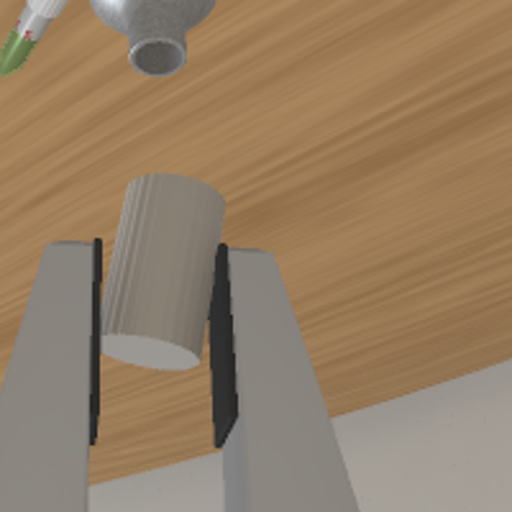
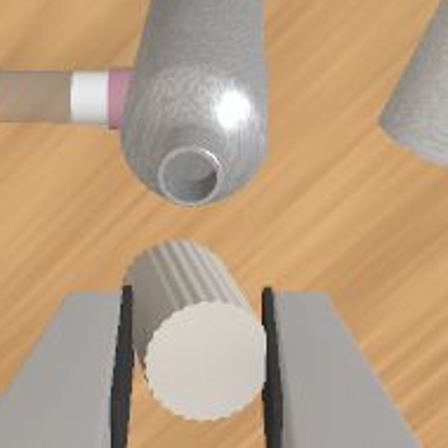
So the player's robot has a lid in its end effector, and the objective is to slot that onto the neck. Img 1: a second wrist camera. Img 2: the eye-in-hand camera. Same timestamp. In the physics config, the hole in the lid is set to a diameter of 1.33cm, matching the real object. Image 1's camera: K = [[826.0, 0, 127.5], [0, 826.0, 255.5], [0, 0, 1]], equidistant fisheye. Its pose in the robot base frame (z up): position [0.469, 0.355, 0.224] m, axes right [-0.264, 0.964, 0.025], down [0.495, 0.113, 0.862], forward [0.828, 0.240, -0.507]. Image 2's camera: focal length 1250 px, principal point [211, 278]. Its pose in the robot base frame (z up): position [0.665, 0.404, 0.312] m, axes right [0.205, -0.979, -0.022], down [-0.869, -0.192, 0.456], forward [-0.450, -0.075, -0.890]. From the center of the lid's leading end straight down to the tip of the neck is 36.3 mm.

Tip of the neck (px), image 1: [158, 58]
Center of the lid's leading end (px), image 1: [176, 198]
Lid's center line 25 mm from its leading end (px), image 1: [149, 338]
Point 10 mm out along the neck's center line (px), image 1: [161, 95]
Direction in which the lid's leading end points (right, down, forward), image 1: [0.19, -0.90, 0.38]
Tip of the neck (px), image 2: [190, 177]
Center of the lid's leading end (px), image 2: [175, 293]
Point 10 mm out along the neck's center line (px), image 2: [187, 200]
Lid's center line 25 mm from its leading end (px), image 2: [205, 355]
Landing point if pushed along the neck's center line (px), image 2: [184, 197]
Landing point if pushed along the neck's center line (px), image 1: [165, 45]
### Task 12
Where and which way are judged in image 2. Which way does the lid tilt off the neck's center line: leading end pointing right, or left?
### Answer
Left
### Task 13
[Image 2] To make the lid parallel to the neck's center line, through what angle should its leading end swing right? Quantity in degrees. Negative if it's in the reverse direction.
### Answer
11
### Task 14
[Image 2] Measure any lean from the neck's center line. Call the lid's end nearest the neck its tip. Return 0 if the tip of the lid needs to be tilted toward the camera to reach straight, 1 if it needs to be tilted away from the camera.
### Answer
0
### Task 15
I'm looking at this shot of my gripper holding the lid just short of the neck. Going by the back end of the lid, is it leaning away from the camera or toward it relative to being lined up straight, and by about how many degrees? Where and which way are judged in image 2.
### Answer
Toward the camera, 10°
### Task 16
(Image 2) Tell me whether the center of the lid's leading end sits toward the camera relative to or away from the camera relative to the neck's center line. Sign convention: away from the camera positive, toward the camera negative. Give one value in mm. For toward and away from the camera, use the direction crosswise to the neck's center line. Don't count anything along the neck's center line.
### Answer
3.9
